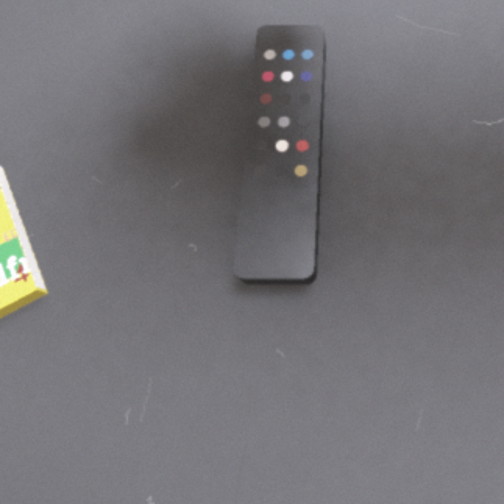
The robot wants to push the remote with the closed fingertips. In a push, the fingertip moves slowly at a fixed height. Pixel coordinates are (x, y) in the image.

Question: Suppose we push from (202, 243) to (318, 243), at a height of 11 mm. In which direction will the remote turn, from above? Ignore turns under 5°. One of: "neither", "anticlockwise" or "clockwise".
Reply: anticlockwise
